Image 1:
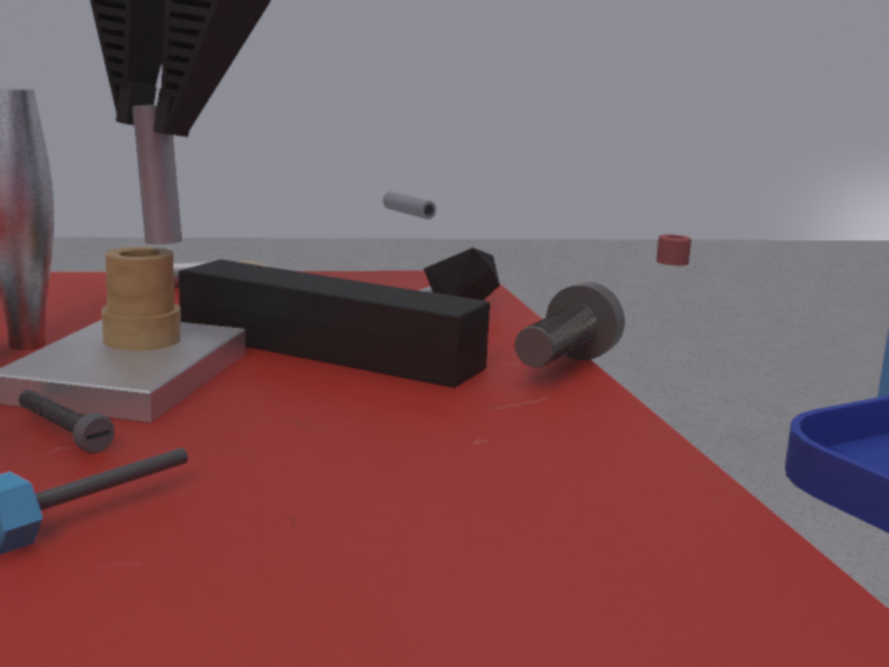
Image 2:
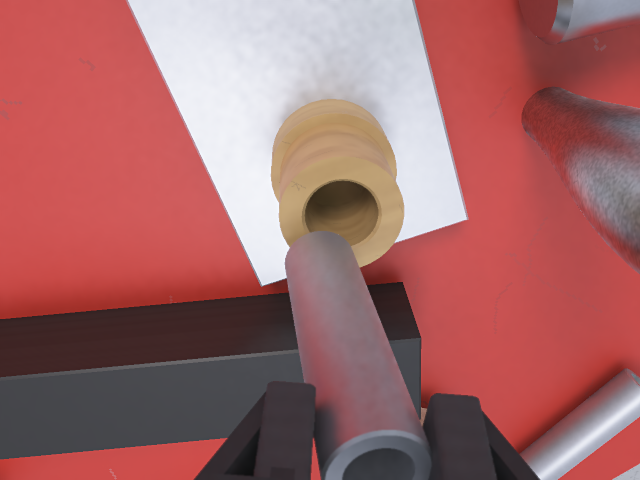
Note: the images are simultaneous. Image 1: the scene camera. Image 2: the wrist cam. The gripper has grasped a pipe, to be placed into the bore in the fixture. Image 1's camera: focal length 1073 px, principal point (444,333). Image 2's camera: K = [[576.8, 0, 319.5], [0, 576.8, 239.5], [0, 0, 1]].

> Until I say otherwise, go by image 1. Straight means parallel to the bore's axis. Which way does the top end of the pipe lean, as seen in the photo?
Left
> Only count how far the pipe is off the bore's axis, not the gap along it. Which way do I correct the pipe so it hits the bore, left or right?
left
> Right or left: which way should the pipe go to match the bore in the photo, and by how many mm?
Left, 8.4 mm
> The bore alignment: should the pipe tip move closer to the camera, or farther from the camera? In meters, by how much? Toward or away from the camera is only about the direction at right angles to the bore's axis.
Closer, 0.0023 m
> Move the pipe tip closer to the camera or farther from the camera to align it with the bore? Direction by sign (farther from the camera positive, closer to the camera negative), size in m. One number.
-0.0023
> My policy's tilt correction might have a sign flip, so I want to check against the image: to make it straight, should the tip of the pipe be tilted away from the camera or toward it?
The tip should be tilted away from the camera.
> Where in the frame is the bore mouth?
(139,252)
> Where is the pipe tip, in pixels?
(163,241)
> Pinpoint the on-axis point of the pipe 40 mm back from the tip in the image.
(153,128)
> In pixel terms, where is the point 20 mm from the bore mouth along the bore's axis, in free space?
(137,196)
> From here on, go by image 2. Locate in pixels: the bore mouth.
(341,216)
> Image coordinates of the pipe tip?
(319,262)
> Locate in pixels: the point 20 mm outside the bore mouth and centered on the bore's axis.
(352,272)
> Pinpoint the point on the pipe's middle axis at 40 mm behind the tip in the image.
(364,422)
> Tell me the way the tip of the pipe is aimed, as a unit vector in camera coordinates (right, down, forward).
[-0.14, -0.46, 0.88]
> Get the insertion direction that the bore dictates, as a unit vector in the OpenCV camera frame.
[-0.05, -0.47, 0.88]
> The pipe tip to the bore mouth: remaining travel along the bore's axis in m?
0.0035 m
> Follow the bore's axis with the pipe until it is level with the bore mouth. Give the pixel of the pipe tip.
(318,253)
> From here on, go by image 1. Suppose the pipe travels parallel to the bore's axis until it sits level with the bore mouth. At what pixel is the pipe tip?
(164,251)
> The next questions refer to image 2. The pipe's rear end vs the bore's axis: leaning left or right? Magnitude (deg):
Right, 5°
